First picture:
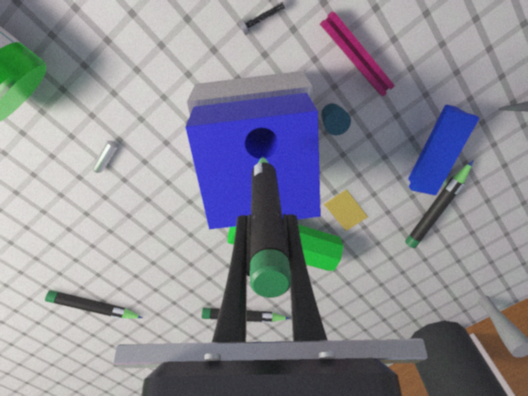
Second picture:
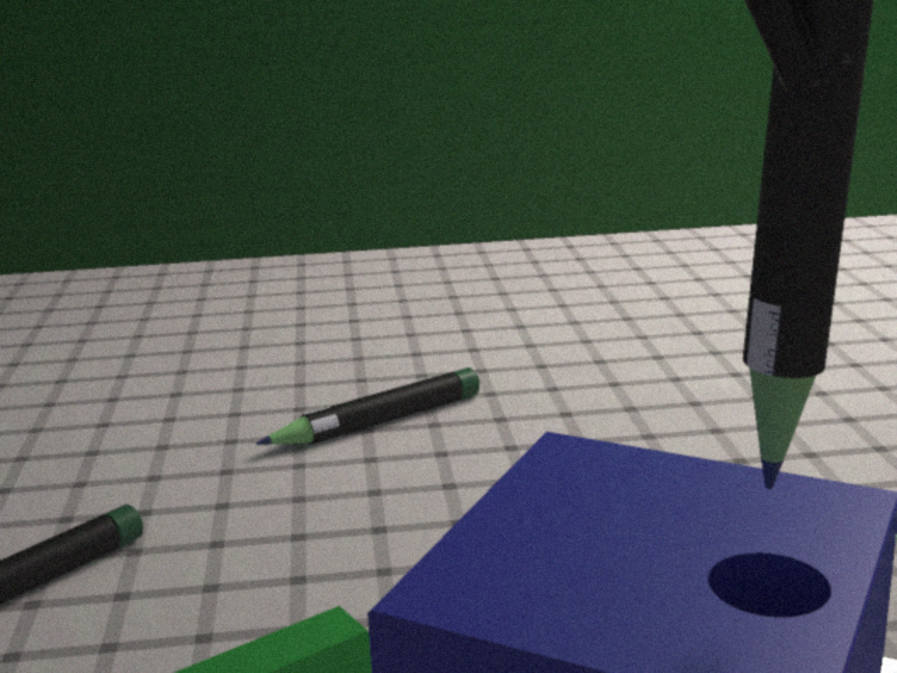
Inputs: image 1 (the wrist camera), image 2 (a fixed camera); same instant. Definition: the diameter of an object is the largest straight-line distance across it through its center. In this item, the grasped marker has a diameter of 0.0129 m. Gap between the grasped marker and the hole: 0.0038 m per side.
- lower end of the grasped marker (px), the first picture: (262,157)
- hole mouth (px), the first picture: (261,143)
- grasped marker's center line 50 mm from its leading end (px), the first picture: (265,199)
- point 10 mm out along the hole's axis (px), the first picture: (262,150)
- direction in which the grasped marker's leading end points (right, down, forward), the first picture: [-0.03, -0.48, 0.88]
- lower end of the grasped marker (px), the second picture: (768,487)
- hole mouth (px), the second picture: (768,583)
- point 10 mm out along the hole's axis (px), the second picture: (772,532)
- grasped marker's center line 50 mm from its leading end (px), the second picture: (803,195)
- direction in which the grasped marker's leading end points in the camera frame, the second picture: [-0.01, 0.94, 0.35]
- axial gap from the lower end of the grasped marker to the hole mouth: 18.3 mm
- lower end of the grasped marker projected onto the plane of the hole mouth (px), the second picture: (762,581)
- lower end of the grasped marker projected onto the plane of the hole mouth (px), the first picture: (261,145)

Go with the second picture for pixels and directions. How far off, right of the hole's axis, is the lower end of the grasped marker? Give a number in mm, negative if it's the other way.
-1.0

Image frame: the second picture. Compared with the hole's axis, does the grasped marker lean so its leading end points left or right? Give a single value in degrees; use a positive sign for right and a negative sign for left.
-3

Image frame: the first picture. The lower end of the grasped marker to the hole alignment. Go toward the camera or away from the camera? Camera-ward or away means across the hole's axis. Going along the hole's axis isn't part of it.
toward

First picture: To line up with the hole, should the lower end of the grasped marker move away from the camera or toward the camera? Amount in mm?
toward, 1.1 mm

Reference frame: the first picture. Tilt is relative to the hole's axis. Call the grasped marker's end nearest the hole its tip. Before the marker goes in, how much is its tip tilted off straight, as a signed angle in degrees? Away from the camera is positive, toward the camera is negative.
+3°

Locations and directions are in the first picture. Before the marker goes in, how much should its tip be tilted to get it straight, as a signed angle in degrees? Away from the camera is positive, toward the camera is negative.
-3°
